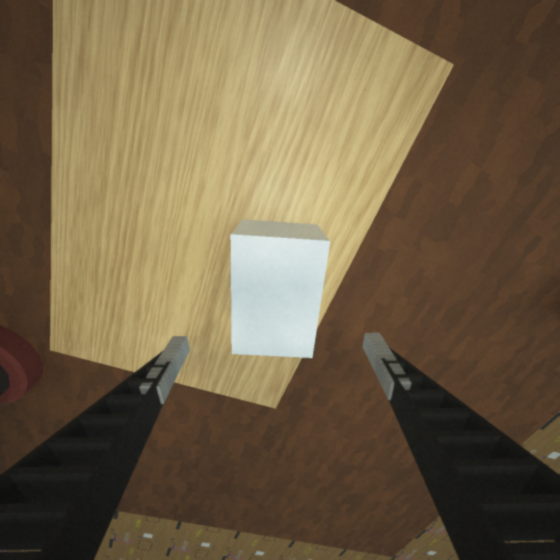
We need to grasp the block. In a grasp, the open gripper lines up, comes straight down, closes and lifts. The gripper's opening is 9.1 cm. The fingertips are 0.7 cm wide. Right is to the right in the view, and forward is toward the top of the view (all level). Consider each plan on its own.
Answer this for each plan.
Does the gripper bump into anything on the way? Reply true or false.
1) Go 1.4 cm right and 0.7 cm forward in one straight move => false
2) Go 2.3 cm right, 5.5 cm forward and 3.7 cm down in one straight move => false
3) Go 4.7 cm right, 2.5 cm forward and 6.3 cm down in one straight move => true
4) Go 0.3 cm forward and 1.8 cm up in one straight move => false
